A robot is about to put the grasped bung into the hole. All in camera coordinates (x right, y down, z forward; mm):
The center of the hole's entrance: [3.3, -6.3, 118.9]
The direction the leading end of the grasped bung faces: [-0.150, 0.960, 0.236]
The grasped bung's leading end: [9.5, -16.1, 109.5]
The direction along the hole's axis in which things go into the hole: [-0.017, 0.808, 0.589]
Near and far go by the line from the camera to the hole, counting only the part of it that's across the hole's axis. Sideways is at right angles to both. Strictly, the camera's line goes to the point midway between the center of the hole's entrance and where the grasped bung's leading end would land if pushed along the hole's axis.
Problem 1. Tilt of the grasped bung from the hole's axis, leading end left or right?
left
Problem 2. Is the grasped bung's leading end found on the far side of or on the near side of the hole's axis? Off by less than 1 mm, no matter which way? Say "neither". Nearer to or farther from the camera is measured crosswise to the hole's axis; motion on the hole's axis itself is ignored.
near side
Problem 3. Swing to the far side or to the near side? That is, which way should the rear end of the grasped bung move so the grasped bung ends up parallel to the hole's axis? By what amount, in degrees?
22.7° to the near side
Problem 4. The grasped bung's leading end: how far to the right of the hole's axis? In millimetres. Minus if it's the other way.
6.1
